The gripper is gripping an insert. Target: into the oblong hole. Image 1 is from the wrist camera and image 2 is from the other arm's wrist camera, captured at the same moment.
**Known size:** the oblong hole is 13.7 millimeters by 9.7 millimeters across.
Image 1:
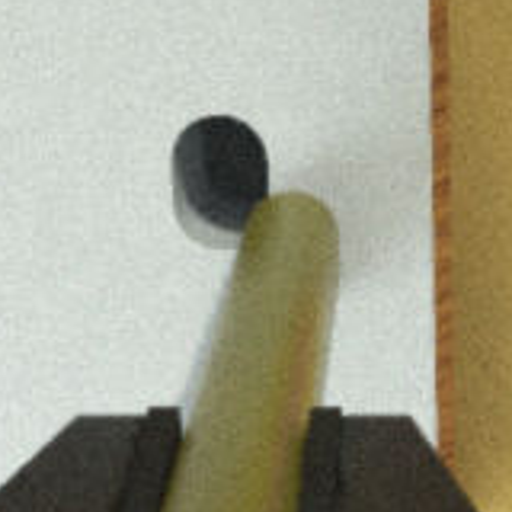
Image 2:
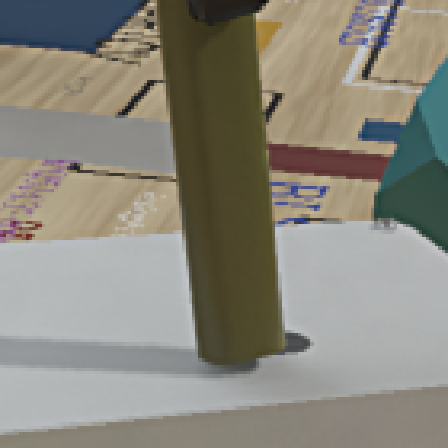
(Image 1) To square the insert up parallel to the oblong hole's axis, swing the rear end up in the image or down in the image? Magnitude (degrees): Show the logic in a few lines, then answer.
Leading end at (292, 255)
50 mm back along its center line: (248, 467)
If it were straight, that would be at (255, 385)
The difference has a component of 83.5 px down in the image
At about 13.03 px/mm, that's 83.5 / 13.03 = 6.4 mm
Its rear end leans asin(6.4 / 50) = 7° that way, so its leading end points up in the image
So: Up, 7°

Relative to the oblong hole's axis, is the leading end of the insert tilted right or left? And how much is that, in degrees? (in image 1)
Right, 1°

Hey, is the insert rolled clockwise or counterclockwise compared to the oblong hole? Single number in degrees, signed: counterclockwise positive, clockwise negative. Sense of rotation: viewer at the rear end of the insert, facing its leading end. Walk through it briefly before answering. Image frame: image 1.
Across its leading end, its midline runs from (245, 255) to (339, 255)
Matched to the oblong hole, that would run from (245, 256) to (339, 255)
So it's rolled about 1° clockwise
So: -1

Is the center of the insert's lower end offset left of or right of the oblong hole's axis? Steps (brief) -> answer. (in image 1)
Leading end at (292, 255), oblong hole at (220, 183)
Gap along the axis ≈ 2.6 mm
Pushed straight in, it lands at (294, 250)
Its miss has a component of 72.4 px right
Scale that way ≈ 10.0 px/mm
Offset = 72.4 / 10.0 = 7.2 mm
So: Right

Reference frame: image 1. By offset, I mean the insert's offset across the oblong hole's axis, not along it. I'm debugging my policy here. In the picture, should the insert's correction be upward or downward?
Upward

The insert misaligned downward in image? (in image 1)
Yes
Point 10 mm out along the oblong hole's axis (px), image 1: (210, 199)
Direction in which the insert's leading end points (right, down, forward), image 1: [0.00, -0.35, 0.94]
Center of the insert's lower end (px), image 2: (241, 348)
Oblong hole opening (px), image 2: (268, 343)
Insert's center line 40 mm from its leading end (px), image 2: (213, 80)
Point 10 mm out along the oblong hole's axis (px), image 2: (270, 281)
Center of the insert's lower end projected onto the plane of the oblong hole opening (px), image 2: (241, 364)

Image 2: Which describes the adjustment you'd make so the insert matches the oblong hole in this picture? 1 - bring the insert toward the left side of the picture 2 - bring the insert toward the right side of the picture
2

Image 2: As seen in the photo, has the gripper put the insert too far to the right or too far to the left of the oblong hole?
It has put it too far to the left.

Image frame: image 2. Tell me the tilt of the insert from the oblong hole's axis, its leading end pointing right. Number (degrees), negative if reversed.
+7

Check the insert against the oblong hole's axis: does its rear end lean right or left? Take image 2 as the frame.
Left
